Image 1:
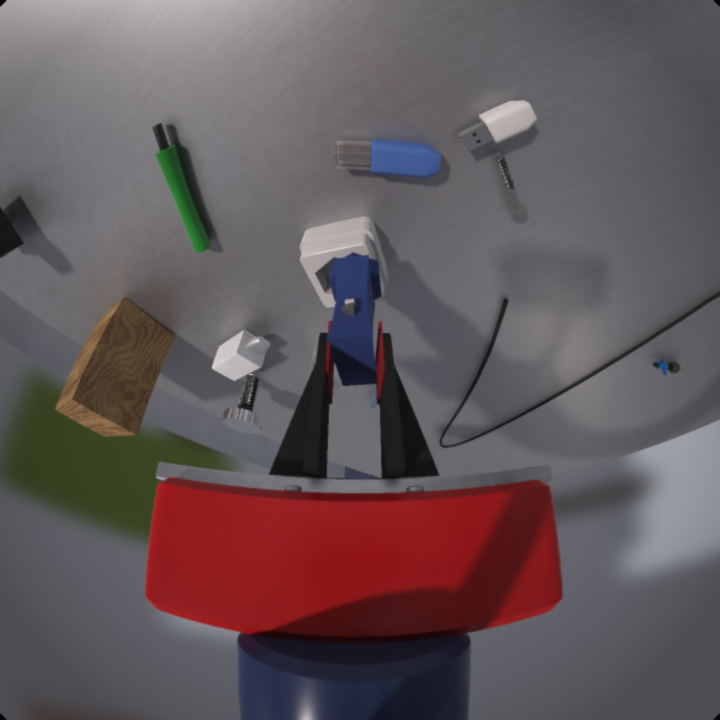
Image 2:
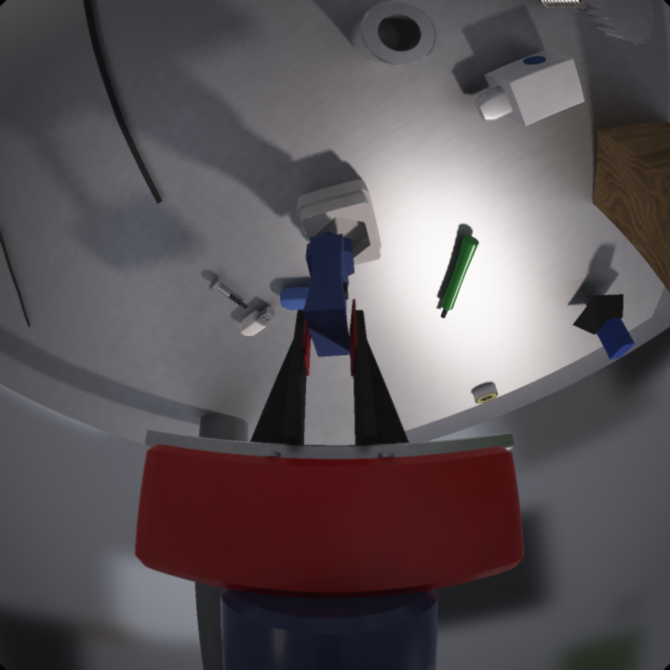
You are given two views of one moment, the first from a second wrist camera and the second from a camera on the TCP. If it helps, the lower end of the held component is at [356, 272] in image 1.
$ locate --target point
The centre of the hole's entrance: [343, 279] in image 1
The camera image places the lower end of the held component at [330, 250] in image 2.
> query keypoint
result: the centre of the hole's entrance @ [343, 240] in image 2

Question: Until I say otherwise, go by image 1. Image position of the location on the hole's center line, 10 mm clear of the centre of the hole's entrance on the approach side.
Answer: [341, 292]
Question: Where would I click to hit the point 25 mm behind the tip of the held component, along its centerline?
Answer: [355, 308]
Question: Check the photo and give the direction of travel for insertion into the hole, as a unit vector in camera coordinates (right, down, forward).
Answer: [0.07, -0.84, 0.54]
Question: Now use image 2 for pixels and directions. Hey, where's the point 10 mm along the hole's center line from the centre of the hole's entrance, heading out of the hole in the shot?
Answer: [345, 251]
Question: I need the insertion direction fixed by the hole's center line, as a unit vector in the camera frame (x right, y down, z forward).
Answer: [-0.07, -0.81, 0.58]
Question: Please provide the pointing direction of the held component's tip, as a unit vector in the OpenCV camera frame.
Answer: [0.00, -0.83, 0.56]
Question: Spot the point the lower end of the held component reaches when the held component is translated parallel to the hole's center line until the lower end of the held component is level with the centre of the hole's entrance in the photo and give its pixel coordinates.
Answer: [330, 249]
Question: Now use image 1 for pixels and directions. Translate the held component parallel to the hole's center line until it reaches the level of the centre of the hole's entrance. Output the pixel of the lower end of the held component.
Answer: [356, 271]
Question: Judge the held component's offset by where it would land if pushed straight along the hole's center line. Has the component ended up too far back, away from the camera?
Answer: No
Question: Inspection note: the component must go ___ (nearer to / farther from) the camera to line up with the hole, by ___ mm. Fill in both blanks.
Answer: Farther from, 6.6 mm
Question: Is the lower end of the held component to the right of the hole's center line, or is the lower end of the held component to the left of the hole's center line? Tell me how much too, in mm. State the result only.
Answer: 5.9 mm right
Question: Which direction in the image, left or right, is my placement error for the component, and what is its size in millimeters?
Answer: Right, 5.9 mm
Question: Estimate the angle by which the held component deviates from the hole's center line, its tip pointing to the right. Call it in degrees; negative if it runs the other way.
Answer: -3.8
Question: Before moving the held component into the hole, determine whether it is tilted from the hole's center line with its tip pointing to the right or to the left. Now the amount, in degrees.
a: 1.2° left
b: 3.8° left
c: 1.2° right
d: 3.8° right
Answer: b
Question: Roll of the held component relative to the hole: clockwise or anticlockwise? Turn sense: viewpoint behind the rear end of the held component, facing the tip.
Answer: clockwise
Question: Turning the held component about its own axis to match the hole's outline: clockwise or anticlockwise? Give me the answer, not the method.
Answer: anticlockwise
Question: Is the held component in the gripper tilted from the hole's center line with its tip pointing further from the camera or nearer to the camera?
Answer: further
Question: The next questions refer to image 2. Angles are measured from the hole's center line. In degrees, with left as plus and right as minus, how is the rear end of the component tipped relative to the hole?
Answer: +4.1°
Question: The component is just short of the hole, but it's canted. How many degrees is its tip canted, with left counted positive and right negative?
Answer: -4.1°
